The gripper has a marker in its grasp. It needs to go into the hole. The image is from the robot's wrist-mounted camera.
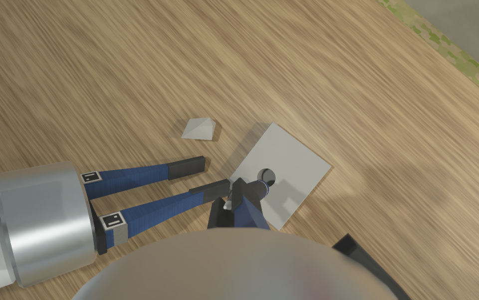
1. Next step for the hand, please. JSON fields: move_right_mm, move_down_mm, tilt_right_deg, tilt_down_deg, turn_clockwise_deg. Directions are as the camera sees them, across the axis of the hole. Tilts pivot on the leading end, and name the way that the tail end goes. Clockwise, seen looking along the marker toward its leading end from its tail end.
{"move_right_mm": 1.1, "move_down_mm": -8.9, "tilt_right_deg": -3, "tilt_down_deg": 0, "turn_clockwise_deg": 0}
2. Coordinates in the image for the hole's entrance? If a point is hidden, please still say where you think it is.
(266, 177)
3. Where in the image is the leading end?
(259, 189)
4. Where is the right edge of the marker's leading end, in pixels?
(268, 189)
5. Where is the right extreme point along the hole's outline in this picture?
(275, 177)
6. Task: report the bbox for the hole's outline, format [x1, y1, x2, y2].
[256, 168, 275, 187]
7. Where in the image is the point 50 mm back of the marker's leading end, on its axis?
(250, 194)
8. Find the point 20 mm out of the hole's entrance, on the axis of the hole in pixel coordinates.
(262, 178)
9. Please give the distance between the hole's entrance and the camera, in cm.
31.6 cm
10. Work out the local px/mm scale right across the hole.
1.0
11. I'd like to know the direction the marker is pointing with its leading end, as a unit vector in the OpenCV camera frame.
[0.21, 0.04, 0.98]
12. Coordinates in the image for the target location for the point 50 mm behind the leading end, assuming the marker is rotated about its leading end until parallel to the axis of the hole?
(246, 194)
